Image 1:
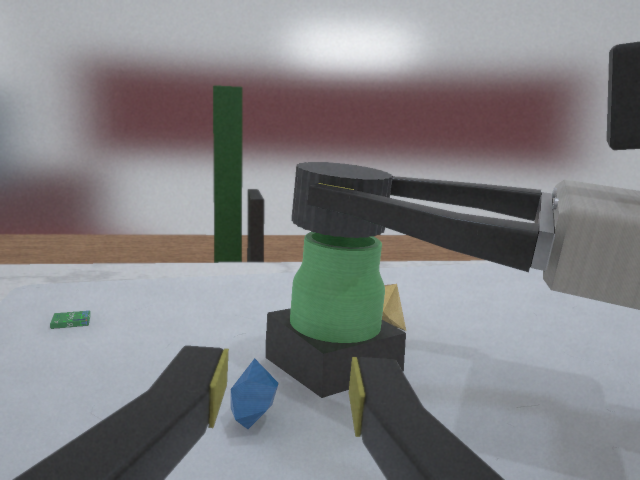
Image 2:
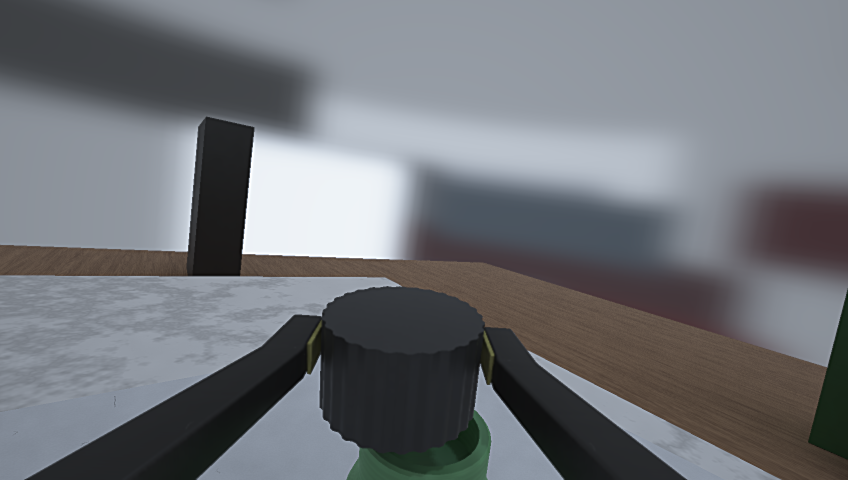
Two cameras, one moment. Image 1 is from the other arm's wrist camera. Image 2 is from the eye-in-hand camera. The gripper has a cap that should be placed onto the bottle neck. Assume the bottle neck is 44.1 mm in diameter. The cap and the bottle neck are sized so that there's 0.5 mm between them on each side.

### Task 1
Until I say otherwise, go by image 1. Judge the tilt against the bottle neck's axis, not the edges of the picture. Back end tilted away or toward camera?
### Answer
toward
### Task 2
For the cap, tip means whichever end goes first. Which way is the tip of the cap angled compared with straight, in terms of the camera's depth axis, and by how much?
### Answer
Away from the camera, 1.7°
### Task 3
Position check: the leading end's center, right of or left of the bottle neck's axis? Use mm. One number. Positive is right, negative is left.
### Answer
-4
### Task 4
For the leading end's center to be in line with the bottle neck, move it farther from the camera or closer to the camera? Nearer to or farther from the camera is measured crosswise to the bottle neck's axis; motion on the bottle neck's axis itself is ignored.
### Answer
farther
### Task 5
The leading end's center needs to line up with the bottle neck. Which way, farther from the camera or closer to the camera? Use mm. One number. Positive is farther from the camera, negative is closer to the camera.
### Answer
10
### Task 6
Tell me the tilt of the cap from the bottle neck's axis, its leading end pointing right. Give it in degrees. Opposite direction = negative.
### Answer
-1.6
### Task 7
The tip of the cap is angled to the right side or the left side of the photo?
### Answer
It is angled to the left side.
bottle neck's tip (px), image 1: [343, 238]
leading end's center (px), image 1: [338, 224]
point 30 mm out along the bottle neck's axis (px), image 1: [348, 185]
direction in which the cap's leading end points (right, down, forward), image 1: [-0.11, 0.95, 0.28]
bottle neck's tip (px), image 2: [426, 425]
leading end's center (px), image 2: [398, 395]
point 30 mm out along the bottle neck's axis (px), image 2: [435, 343]
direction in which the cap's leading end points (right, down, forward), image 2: [-0.08, 0.97, 0.21]
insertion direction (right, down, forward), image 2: [-0.10, 0.98, 0.17]
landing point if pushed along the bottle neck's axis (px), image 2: [395, 422]
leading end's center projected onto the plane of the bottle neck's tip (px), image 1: [336, 242]
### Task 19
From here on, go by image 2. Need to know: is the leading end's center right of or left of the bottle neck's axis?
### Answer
left
